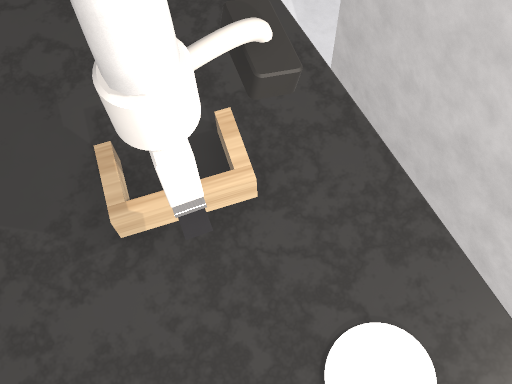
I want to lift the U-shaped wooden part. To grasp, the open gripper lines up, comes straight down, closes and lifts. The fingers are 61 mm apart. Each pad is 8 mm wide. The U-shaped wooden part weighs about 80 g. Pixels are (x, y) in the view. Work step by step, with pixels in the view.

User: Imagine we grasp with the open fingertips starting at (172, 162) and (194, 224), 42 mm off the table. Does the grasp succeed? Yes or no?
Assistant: Way in: clear.
Between the pads: nothing. They close 7 mm short of it.
Answer: No
